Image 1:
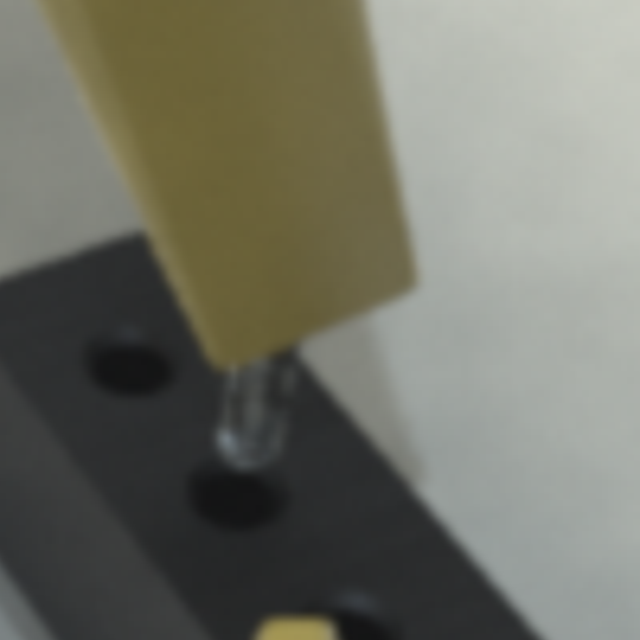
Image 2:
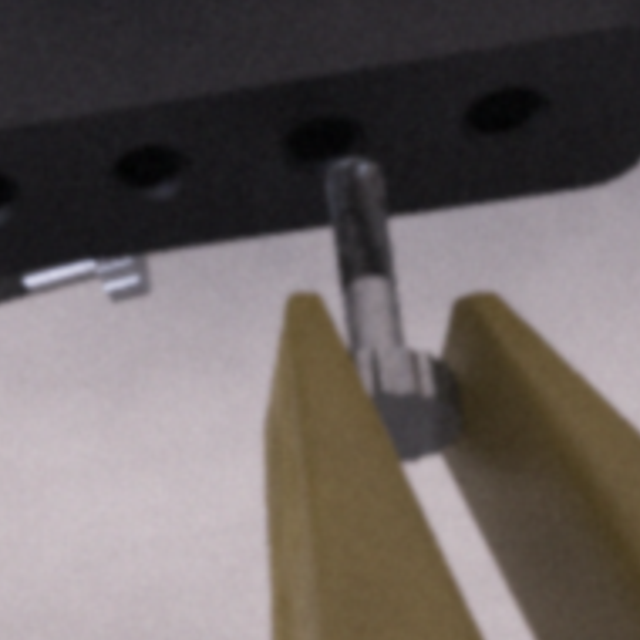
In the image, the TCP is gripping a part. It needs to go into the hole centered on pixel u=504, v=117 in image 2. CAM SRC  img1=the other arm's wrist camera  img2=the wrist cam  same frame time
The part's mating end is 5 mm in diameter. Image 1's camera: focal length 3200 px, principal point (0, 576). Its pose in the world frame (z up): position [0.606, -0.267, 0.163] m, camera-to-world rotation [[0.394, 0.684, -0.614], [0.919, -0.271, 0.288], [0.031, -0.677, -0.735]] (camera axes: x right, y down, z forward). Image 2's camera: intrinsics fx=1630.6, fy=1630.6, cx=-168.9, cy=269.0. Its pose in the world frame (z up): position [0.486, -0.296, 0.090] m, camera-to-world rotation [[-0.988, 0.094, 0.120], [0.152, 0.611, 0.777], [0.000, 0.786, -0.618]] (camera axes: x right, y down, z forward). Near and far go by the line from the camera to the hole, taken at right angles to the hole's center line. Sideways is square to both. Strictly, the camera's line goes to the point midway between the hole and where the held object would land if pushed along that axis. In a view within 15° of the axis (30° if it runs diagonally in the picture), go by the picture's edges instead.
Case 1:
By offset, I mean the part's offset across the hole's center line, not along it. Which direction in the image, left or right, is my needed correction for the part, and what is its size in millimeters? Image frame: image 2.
Right, 14 mm

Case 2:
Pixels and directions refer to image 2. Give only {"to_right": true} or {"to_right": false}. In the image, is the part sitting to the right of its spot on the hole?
{"to_right": false}
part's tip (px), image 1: (248, 444)
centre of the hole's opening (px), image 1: (132, 362)
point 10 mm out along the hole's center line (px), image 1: (140, 268)
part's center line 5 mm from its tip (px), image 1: (257, 402)
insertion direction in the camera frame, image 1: [-0.03, 0.68, 0.74]
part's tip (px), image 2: (353, 174)
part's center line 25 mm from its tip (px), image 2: (383, 399)
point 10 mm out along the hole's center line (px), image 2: (533, 199)
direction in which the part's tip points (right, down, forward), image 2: [0.09, -0.79, 0.60]
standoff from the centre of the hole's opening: 2 mm
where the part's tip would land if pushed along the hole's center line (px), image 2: (348, 157)
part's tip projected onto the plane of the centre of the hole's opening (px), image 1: (245, 464)

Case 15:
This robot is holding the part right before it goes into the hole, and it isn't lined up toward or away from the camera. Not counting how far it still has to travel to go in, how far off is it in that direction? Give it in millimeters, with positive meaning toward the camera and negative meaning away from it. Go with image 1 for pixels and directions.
+10 mm
